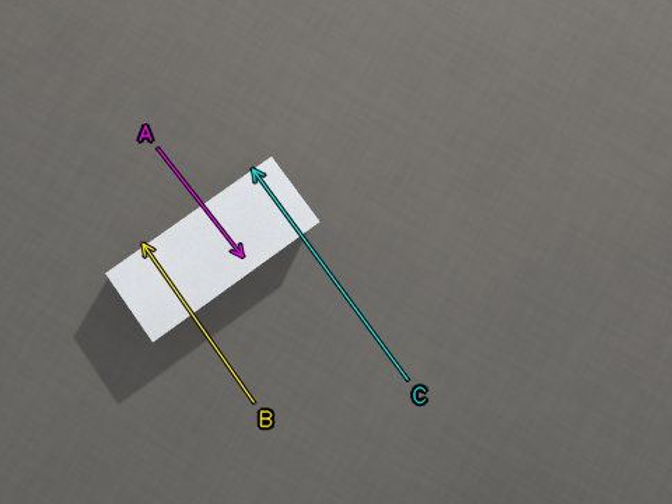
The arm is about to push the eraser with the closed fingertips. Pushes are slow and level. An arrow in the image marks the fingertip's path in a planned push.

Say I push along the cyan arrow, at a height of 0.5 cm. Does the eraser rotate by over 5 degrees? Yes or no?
Yes
